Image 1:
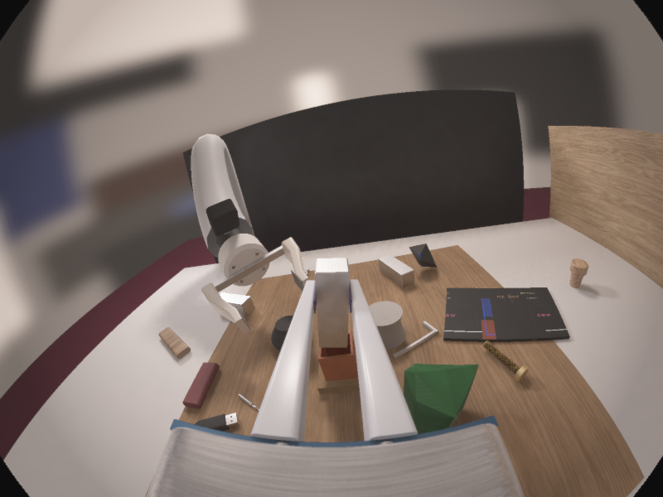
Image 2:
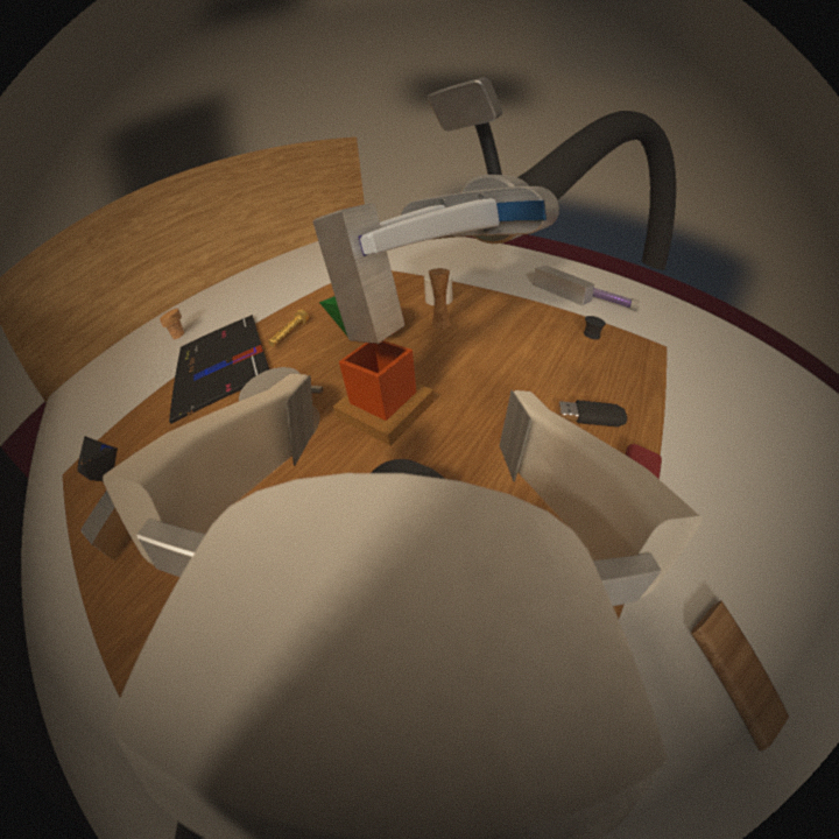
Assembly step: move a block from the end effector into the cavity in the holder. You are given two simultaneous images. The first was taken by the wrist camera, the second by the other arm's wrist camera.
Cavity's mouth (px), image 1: (335, 345)
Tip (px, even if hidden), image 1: (333, 338)
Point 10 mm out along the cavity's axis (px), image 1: (333, 337)
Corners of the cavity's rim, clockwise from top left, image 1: (322, 337), (349, 333), (350, 353), (320, 357)
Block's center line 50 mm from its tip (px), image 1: (332, 290)
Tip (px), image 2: (377, 334)
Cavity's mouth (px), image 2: (375, 354)
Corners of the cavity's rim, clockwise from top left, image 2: (343, 360), (373, 339), (407, 350), (377, 373)
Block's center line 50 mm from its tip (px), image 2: (353, 248)
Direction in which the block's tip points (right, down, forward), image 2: [0.20, 0.78, 0.59]
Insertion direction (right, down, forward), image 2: [0.06, 0.71, 0.70]
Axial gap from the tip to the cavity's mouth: 11.8 mm
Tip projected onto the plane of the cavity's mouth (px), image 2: (379, 351)
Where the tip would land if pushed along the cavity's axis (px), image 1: (335, 348)
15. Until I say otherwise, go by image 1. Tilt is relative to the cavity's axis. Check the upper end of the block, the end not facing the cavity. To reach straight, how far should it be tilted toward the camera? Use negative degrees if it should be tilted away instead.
-3°
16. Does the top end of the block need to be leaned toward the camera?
No
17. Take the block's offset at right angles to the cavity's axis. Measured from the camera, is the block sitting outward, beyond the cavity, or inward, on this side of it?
Inward
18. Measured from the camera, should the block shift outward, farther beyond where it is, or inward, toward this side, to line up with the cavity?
Outward
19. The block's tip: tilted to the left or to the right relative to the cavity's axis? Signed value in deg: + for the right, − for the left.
-10
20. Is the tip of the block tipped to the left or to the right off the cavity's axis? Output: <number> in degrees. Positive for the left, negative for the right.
+10
